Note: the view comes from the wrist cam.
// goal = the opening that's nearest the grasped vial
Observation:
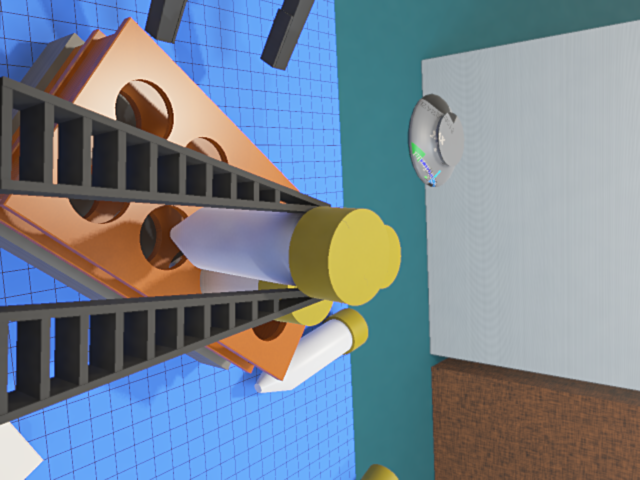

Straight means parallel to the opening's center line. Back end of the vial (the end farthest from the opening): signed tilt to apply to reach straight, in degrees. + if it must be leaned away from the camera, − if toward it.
2.2°

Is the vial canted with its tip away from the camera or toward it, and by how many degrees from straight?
Tip away from the camera, 2.2°

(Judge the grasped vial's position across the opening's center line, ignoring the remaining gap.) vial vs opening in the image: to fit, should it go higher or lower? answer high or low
low

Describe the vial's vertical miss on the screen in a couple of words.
Too far up

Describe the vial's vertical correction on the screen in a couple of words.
Move it down

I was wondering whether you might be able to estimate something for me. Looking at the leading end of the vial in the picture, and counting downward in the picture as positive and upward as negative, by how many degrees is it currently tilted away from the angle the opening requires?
-2.8°

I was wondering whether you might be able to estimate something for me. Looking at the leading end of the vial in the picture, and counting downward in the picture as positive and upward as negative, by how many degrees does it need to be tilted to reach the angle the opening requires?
+2.8°
